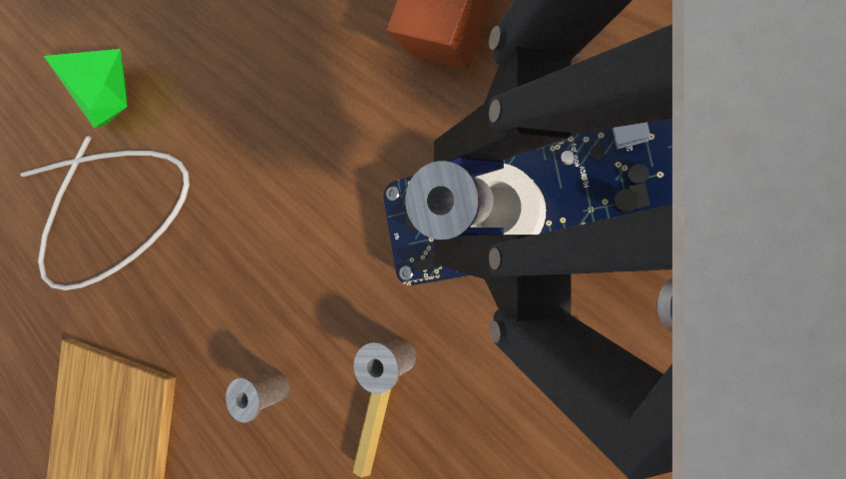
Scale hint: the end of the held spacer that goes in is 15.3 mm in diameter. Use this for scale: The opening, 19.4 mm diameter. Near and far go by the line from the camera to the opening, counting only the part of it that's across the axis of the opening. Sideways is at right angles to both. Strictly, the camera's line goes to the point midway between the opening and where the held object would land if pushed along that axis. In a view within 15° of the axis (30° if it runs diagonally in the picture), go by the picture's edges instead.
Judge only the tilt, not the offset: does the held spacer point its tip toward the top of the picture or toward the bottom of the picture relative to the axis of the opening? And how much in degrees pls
up, 6 degrees

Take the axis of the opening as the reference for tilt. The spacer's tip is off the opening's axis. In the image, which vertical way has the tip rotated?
Up

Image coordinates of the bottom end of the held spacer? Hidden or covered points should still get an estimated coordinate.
(469,201)

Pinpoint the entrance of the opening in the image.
(493,208)

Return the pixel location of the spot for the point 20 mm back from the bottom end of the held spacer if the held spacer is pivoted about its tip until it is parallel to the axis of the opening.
(448,192)

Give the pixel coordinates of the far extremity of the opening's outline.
(469,198)

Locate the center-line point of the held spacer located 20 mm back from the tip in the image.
(446,200)

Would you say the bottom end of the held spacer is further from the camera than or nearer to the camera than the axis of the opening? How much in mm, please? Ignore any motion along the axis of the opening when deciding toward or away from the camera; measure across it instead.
further, 3.0 mm

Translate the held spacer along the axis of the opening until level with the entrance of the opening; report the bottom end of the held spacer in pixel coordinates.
(485,207)

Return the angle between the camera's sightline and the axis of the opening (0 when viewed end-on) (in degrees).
15 degrees
